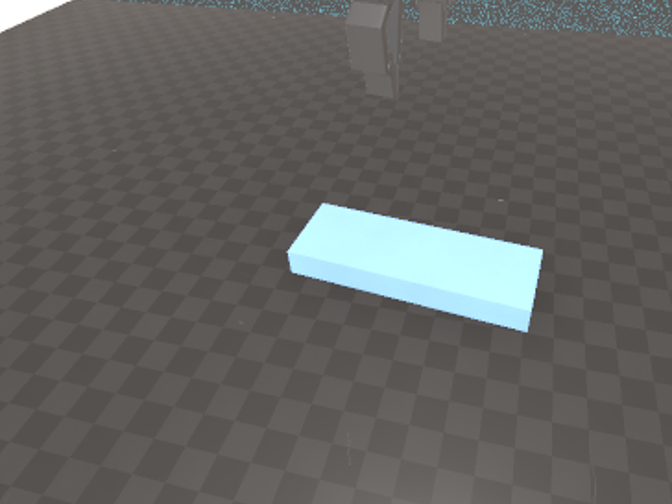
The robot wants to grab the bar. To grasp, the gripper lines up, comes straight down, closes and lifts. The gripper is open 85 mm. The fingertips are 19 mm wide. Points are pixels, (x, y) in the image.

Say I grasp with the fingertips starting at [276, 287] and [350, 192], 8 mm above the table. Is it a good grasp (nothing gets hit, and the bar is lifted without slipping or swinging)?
Yes.
